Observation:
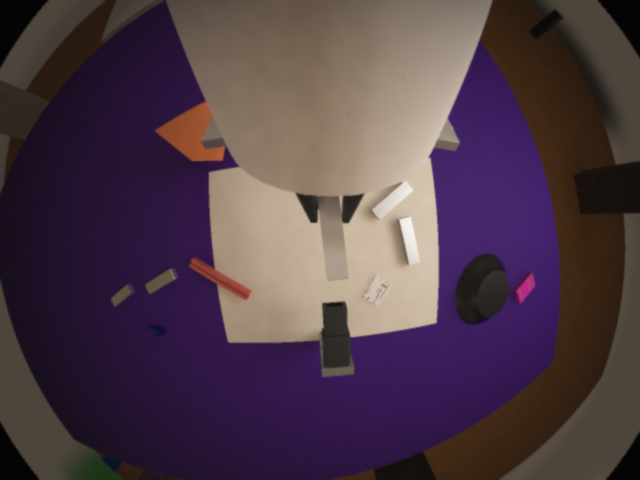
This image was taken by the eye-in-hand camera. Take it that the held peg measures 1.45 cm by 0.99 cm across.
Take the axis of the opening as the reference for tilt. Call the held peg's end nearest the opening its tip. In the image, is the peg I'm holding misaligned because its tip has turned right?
Yes

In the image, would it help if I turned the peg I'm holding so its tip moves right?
No

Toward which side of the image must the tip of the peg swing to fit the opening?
Left

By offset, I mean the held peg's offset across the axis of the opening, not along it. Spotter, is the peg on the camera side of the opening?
Yes

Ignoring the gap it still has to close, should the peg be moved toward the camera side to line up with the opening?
No

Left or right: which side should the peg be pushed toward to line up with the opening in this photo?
left

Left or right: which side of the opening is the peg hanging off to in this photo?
right

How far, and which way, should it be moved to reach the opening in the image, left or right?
4 mm left
